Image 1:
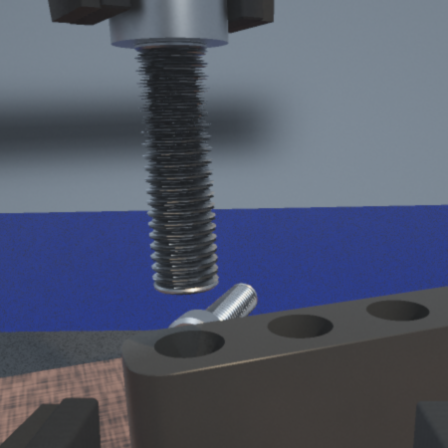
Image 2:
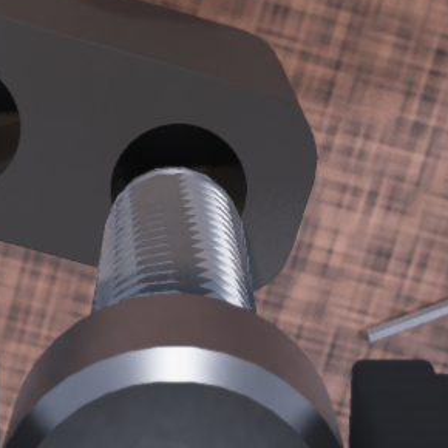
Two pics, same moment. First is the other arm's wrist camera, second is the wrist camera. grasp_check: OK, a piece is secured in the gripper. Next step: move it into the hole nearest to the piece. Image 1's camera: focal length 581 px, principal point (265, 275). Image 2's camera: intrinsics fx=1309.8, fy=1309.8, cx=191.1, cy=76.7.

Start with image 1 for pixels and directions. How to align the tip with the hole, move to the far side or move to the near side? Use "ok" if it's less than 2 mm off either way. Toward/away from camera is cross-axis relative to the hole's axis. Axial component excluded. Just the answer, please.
ok
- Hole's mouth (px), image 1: (189, 343)
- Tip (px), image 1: (186, 285)
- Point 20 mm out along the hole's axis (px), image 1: (185, 280)
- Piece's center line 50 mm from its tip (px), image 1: (175, 112)
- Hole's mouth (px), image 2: (178, 190)
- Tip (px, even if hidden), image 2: (173, 231)
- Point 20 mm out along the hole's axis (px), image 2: (179, 228)
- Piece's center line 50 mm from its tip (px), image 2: (173, 373)
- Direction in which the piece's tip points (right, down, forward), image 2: [-0.01, -0.19, 0.98]
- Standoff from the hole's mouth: 18.2 mm
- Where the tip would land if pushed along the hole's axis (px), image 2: (173, 196)
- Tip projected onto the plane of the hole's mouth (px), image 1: (190, 341)
